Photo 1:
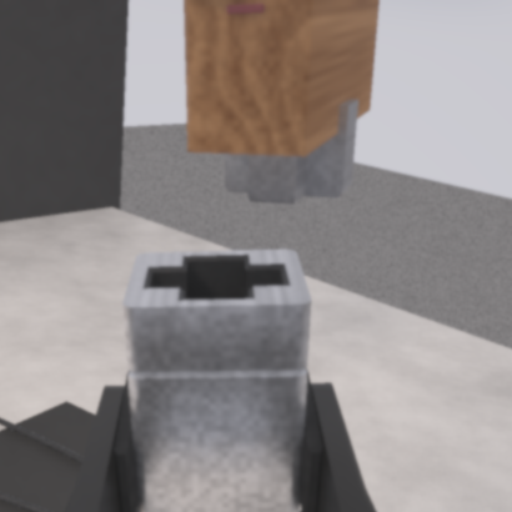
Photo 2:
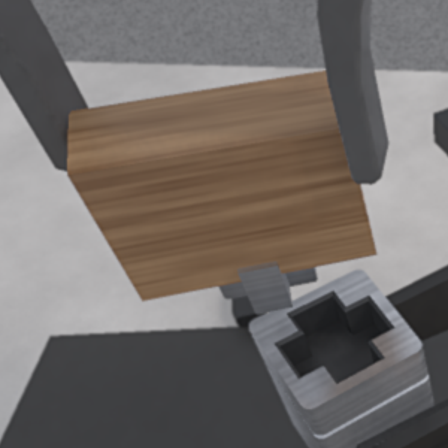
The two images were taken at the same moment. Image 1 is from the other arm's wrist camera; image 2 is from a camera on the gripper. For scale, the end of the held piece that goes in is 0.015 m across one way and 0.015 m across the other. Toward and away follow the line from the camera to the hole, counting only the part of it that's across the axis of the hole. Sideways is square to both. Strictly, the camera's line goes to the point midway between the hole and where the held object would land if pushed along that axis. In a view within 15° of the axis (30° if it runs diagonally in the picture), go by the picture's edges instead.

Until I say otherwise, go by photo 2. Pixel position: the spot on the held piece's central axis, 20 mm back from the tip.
x=234, y=188
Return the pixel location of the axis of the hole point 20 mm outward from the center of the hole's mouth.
x=308, y=256
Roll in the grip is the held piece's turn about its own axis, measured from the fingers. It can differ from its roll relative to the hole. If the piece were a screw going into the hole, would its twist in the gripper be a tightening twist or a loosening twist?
It would be a loosening twist of 18 degrees.
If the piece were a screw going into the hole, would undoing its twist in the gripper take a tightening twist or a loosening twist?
It would take a tightening twist of 18 degrees.
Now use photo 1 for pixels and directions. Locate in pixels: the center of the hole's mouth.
x=216, y=275
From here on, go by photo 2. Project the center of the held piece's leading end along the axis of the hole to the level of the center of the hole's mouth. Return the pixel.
x=285, y=313
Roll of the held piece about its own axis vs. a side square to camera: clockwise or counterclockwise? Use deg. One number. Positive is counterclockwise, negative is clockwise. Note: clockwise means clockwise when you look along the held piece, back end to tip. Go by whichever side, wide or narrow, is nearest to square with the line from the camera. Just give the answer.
-10
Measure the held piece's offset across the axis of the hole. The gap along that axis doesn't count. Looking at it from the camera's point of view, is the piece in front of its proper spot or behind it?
behind
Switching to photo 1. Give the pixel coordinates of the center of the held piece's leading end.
x=288, y=190
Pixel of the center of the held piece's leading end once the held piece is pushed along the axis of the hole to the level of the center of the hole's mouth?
x=285, y=263
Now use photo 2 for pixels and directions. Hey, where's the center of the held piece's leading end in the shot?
x=270, y=278
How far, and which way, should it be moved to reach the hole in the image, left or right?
6.6 mm right
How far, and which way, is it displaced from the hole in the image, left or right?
6.6 mm left
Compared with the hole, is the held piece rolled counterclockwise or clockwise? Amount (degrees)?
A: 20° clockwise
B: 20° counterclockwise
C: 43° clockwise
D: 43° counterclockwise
A
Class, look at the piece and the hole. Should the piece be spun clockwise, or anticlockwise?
anticlockwise
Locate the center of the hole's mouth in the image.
x=335, y=335
